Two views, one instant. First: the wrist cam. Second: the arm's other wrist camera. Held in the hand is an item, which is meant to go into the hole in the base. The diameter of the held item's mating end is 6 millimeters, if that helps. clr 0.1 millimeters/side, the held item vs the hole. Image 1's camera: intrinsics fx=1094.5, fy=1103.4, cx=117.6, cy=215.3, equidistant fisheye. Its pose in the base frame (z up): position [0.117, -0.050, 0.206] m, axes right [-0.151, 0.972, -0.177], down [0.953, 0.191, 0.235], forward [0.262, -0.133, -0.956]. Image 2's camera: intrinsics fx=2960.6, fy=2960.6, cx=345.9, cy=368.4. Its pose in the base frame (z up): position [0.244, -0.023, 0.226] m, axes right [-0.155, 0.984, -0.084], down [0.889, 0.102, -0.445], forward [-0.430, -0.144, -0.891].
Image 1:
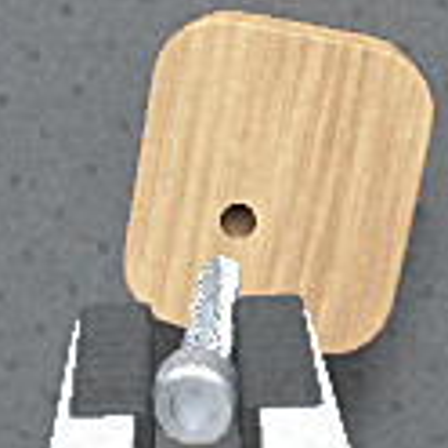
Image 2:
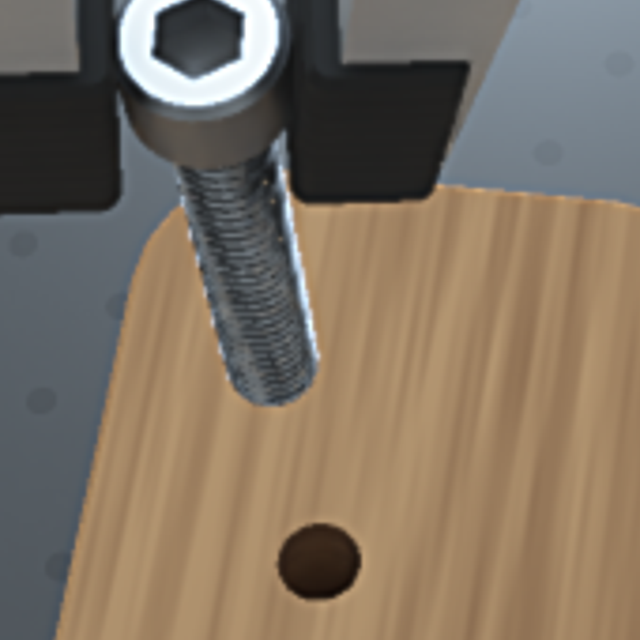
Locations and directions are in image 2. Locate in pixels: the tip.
[273, 367]
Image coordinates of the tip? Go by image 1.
[222, 276]
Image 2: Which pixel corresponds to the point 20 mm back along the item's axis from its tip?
[241, 227]
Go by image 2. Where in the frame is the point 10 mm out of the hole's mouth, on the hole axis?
[306, 507]
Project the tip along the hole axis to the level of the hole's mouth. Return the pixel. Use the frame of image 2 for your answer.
[319, 561]
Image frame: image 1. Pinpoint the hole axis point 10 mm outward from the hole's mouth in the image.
[233, 236]
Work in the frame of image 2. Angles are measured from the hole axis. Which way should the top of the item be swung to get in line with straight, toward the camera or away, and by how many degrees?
Away from the camera, 3°
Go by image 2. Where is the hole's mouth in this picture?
[319, 562]
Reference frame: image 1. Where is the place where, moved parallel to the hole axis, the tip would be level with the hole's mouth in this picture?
[238, 221]
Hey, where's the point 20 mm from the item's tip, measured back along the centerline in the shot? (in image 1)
[210, 330]
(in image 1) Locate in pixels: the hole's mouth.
[238, 221]
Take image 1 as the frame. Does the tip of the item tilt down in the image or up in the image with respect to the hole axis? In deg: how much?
3° up
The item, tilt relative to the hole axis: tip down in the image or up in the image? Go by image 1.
up
